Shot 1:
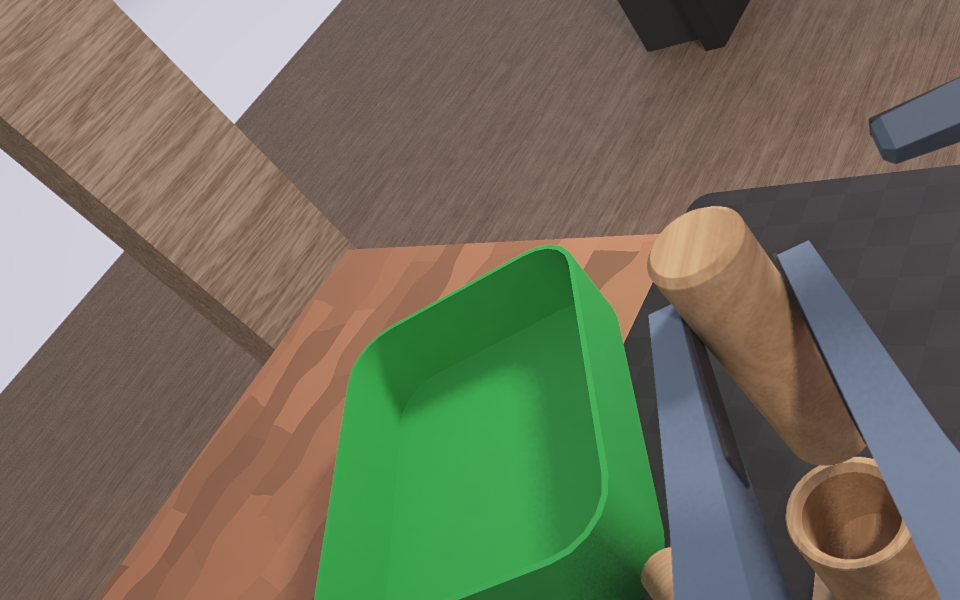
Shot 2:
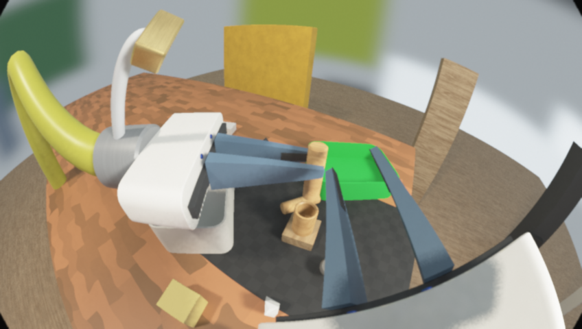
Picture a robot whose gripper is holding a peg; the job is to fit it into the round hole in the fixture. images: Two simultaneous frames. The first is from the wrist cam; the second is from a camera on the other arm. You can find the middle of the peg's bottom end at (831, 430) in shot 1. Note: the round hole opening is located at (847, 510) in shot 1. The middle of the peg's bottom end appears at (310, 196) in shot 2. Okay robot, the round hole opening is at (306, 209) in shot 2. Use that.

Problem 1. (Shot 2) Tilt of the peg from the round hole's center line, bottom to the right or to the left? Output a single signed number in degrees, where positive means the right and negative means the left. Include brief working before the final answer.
Bottom at (310, 196)
50 mm back along its center line: (316, 159)
If it were straight, that would be at (317, 161)
The difference has a component of 1.9 px to the left
At about 1.01 px/mm, that's 1.9 / 1.01 = 1.9 mm
Its top leans asin(1.9 / 50) = 2° that way, so its bottom points to the right
=> 2

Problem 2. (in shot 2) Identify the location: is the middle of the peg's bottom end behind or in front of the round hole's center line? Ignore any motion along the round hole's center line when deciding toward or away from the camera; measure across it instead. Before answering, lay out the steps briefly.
Shot 2: bottom at (310, 196), round hole at (306, 209)
Shot 1: bottom at (831, 430), round hole at (847, 510)
Let g be the gap along the axis, d the offset away from shot 2's camera, and s the offset to the right in shot 2
s ≈ 1.7 mm
In shot 2 it looks 15.7 mm out along the axis: 0.65 g + 0.76 d = 15.7
In shot 1 it looks 6.8 mm across the axis (right is positive): -0.9 d + 0.44 s = 6.8
Solving: g = 32.0 mm, d = -6.7 mm
=> in front
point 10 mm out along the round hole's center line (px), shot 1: (834, 490)
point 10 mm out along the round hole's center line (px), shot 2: (307, 204)
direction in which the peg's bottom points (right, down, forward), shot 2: [-0.05, 0.82, 0.57]
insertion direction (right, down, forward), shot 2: [-0.08, 0.79, 0.61]
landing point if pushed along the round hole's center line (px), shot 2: (306, 213)
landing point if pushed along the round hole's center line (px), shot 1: (876, 501)
